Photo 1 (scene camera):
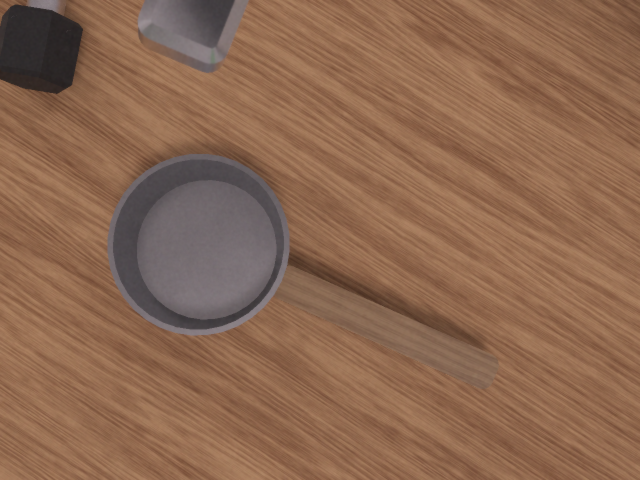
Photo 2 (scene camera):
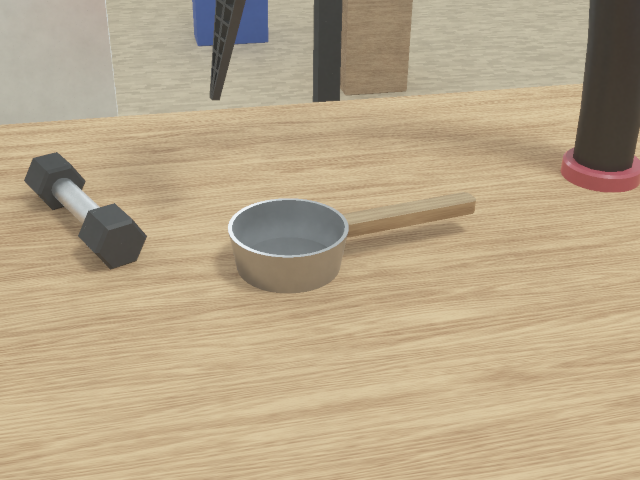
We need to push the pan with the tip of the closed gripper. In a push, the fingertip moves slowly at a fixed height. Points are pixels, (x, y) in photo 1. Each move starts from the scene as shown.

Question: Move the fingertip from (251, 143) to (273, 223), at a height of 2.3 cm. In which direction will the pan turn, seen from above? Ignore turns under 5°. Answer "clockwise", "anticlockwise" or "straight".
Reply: clockwise

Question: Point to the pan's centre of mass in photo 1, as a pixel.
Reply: (224, 256)

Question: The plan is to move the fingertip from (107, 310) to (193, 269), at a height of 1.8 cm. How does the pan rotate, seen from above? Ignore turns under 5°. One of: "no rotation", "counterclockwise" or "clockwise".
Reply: no rotation

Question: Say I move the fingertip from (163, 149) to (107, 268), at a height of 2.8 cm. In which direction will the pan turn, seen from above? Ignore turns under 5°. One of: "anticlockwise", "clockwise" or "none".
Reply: anticlockwise

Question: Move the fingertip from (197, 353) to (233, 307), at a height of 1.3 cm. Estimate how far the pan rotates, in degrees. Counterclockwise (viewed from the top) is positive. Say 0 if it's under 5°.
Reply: 17

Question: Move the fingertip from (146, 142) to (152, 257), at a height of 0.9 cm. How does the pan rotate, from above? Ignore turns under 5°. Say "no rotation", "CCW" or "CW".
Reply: CCW

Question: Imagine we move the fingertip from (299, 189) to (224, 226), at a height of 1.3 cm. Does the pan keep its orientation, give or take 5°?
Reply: No

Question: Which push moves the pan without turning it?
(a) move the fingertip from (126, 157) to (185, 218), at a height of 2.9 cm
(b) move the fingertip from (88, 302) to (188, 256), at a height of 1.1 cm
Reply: (a)

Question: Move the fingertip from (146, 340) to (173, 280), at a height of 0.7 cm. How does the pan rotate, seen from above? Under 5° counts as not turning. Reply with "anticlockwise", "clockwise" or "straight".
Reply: clockwise

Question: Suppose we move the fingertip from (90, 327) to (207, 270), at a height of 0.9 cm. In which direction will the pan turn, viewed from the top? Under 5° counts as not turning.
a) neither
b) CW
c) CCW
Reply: a
